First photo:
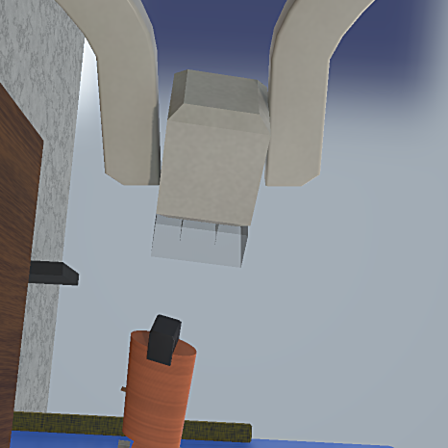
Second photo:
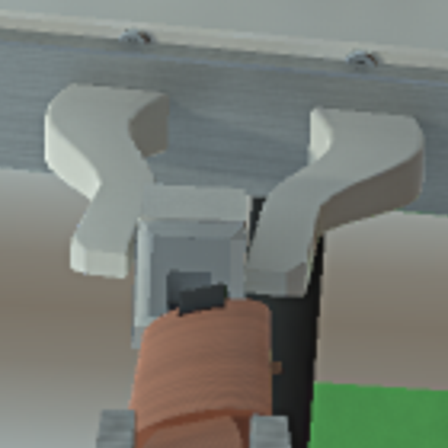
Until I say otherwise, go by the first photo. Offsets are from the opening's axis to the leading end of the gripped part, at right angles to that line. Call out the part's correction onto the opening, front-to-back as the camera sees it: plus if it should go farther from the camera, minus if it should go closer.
-8 mm
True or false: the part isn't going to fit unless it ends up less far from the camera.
True
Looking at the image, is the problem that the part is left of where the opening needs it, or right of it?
It's left of it.
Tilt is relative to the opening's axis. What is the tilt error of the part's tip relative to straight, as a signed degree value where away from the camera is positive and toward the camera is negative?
-2°
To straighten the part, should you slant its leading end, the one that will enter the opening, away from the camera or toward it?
away
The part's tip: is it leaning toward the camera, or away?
toward
